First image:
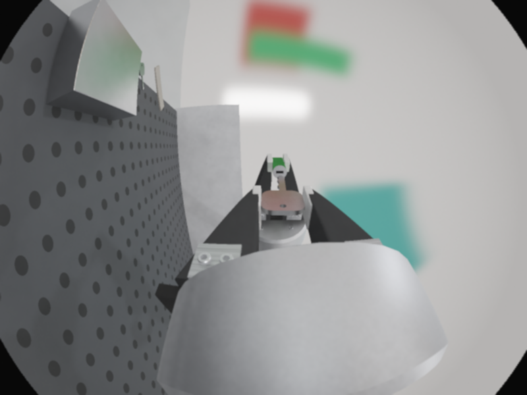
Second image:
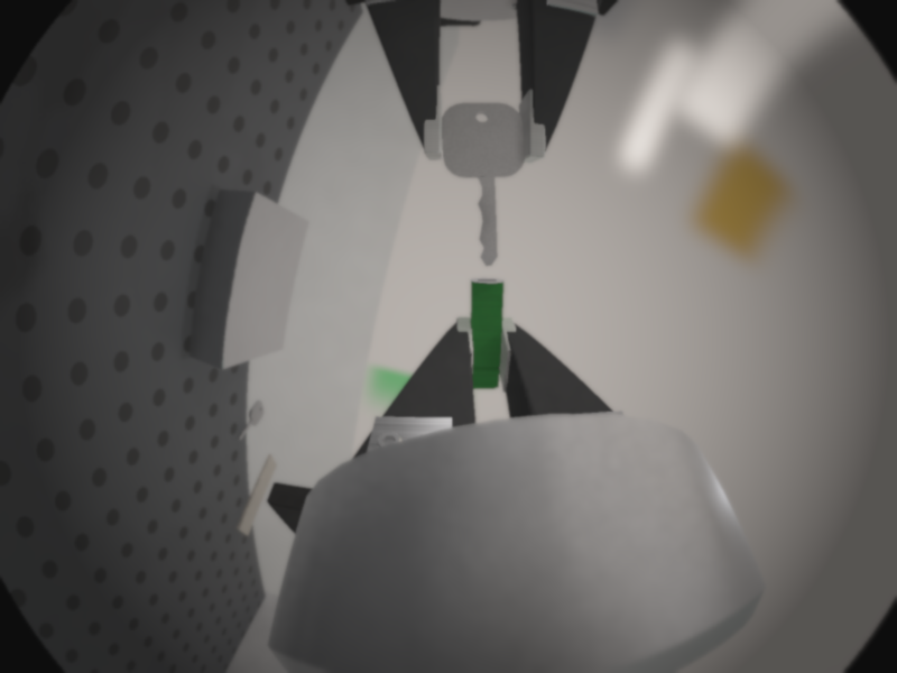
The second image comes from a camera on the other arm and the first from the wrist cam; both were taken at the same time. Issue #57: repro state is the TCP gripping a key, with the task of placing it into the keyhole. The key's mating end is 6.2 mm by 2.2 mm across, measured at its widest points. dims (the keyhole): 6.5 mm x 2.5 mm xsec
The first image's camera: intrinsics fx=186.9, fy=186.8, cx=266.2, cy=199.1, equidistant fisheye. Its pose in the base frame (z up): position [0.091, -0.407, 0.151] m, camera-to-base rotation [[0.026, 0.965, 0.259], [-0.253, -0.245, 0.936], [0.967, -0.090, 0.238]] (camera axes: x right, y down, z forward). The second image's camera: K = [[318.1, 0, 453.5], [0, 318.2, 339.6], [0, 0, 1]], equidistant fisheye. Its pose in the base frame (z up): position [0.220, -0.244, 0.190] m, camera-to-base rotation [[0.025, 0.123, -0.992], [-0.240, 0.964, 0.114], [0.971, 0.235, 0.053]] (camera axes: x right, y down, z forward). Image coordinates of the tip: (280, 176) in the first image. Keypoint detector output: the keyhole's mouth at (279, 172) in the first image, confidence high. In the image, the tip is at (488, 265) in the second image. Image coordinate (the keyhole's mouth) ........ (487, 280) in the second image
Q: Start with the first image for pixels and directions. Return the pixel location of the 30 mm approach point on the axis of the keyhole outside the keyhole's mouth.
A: (283, 185)
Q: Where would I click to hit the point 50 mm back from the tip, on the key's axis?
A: (282, 207)
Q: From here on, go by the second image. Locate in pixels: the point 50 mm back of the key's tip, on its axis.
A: (481, 121)
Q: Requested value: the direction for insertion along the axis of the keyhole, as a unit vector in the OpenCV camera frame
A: [0.00, 0.94, 0.33]
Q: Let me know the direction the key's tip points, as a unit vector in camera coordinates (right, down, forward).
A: [0.05, 0.94, 0.35]
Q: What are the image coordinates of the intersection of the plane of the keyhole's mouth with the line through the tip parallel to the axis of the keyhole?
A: (487, 281)
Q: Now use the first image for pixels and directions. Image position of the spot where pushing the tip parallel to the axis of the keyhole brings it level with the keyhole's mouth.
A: (279, 174)
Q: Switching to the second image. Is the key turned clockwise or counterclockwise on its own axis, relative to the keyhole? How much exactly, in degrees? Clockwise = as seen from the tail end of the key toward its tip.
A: Unclear from this view: probably between 18° clockwise and 11° counterclockwise. A closer look or another angle would help.
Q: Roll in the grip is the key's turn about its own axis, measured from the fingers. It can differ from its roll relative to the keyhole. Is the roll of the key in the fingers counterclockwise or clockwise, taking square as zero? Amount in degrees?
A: Can't tell exactly from this view: probably between 14° clockwise and 15° counterclockwise. A closer look or another angle would help.
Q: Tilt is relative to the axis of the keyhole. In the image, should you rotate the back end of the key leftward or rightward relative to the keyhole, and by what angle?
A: Rightward, 3°
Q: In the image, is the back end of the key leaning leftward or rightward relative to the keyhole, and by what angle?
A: Leftward, 3°
